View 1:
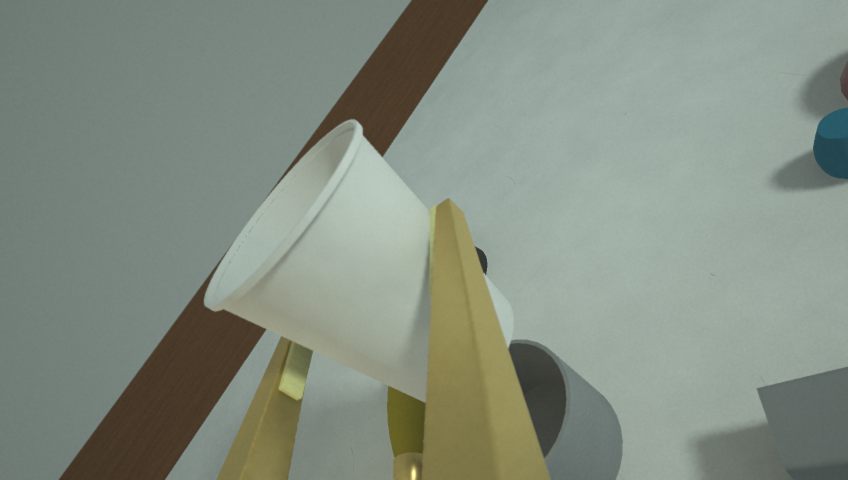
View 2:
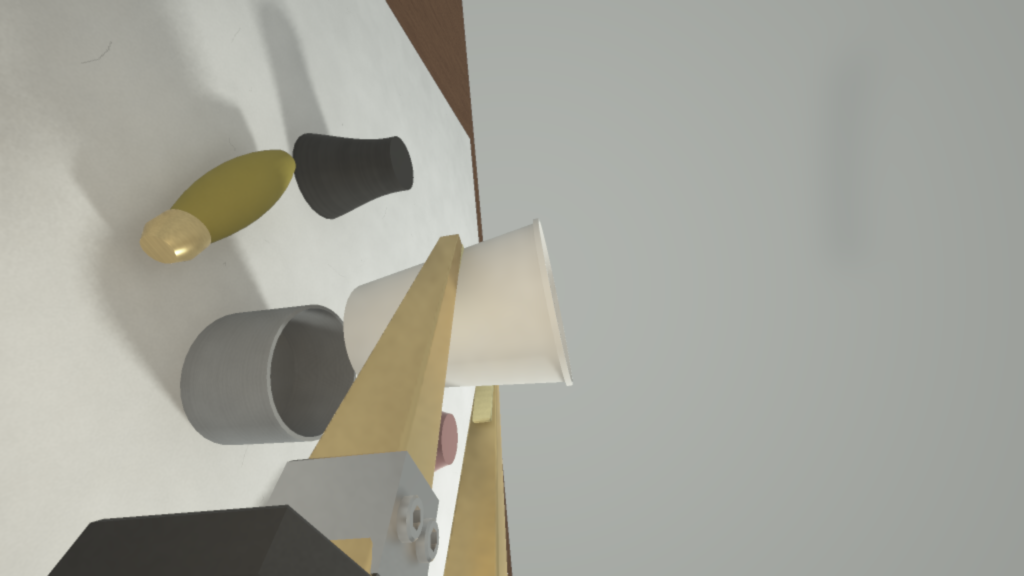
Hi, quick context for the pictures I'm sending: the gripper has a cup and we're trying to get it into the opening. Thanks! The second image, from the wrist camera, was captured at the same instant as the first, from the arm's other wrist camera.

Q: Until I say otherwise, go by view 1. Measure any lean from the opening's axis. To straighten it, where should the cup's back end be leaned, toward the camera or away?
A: It should be leaned toward the camera.

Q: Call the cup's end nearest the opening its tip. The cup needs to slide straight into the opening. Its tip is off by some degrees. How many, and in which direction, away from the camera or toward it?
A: 6 degrees, toward the camera.

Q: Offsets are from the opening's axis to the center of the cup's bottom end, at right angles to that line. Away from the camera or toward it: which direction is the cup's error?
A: Away from the camera.

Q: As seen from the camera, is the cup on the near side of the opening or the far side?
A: far

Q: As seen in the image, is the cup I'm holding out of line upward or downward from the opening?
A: upward

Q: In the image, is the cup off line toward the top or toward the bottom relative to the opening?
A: Toward the top

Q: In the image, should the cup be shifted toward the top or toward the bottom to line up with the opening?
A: Toward the bottom
